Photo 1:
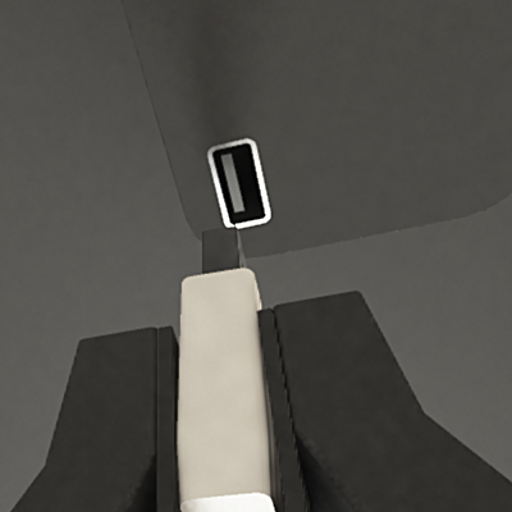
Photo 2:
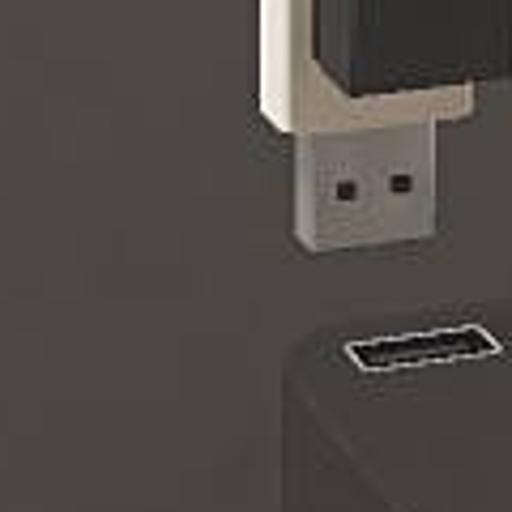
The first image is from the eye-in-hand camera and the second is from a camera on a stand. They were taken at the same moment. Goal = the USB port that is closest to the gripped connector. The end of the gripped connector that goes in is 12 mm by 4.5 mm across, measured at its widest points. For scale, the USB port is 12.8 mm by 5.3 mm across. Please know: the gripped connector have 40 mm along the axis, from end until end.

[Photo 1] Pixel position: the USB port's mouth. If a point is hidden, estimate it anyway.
(239, 185)
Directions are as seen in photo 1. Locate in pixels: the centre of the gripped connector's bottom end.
(228, 262)
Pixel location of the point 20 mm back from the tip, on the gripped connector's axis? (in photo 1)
(233, 378)
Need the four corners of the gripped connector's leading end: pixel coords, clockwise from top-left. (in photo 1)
(201, 230), (236, 223), (253, 293), (220, 298)
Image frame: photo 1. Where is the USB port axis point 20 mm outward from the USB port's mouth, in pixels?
(253, 279)
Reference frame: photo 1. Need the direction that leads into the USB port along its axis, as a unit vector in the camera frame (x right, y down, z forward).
[0.04, -0.63, 0.78]
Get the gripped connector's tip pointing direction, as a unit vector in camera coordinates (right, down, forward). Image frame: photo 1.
[0.07, -0.64, 0.77]
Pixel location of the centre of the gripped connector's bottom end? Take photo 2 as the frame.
(365, 238)
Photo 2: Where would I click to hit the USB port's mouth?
(423, 348)
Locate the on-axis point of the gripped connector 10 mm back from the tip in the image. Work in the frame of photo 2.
(365, 135)
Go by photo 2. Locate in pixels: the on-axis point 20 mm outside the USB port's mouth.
(427, 146)
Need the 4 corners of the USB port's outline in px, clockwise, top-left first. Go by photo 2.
(348, 346), (477, 328), (497, 350), (367, 369)
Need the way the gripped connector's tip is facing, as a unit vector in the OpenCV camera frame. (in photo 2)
[-0.01, 0.98, 0.19]
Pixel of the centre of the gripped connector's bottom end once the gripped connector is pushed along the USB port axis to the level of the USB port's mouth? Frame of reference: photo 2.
(363, 341)
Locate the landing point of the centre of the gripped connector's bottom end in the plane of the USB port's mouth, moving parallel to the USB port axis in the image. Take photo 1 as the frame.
(223, 217)
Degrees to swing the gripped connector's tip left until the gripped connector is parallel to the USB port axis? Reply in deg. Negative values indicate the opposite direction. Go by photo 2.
1
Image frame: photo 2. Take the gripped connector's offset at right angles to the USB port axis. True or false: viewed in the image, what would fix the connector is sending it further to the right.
True
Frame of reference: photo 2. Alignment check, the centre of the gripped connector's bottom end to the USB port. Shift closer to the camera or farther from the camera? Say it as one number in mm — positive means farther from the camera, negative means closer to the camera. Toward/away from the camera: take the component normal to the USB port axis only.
-1
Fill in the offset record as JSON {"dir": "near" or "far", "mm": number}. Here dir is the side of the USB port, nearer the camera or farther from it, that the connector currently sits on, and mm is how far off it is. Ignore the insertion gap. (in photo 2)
{"dir": "far", "mm": 1}
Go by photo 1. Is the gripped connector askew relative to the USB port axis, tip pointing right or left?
right
